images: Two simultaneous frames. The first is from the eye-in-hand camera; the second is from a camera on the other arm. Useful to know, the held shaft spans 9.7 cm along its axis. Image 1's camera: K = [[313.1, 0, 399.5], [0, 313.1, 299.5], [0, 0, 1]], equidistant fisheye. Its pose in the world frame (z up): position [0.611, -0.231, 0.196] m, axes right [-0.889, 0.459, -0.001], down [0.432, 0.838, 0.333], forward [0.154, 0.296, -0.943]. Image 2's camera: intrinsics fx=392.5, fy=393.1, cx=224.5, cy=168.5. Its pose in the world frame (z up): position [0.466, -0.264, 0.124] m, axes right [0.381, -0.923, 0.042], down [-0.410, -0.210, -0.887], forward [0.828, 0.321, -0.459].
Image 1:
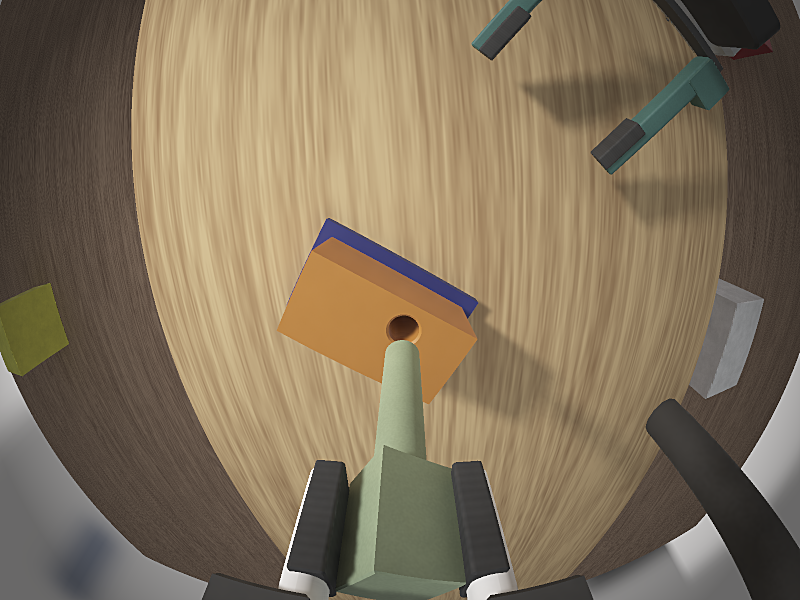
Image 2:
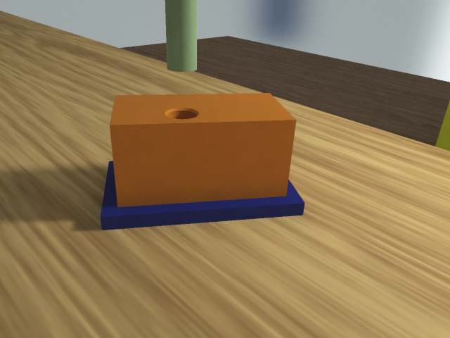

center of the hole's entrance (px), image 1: (403, 330)
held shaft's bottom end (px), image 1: (402, 355)
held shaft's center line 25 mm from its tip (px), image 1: (401, 390)
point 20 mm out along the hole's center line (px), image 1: (404, 350)
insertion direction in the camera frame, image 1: [0.00, -0.33, 0.94]
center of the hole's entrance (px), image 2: (182, 113)
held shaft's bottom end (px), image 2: (182, 68)
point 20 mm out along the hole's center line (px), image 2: (181, 75)
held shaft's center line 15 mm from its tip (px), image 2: (181, 37)
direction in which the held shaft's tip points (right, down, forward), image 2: [-0.03, 0.90, 0.43]
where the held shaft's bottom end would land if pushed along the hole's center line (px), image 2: (182, 112)
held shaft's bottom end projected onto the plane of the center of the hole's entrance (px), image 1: (402, 332)
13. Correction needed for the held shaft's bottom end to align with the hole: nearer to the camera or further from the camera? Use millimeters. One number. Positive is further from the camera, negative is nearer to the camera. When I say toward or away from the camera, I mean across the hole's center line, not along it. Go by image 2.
-1
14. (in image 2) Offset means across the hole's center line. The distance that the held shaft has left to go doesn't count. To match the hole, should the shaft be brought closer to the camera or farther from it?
Closer
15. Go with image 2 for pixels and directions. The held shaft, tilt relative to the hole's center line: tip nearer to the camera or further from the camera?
nearer
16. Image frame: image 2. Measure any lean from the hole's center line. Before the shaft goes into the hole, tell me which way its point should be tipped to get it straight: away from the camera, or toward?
Away
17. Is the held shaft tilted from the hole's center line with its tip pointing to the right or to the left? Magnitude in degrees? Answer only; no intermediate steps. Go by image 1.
right, 1°
